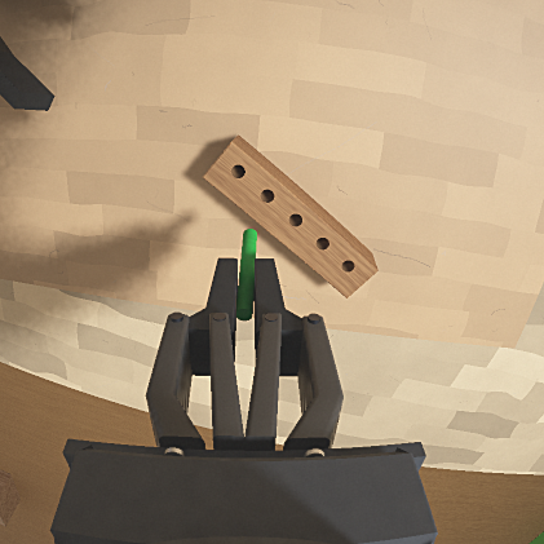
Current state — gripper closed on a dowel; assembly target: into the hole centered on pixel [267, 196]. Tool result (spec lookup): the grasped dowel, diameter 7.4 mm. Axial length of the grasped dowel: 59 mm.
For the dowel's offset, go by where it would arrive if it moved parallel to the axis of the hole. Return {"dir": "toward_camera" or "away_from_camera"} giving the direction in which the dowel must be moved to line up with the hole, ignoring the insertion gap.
{"dir": "toward_camera"}

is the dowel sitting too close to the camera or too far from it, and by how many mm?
too far from the camera, 11 mm

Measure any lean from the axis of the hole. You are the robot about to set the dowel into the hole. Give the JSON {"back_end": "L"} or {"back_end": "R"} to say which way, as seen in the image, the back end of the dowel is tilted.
{"back_end": "R"}

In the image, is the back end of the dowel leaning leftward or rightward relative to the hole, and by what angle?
Rightward, 7°

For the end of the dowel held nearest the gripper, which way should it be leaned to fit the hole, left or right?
left

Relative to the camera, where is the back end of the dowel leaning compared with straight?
Away from the camera

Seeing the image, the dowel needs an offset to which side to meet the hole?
The right

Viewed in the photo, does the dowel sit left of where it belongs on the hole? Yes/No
Yes
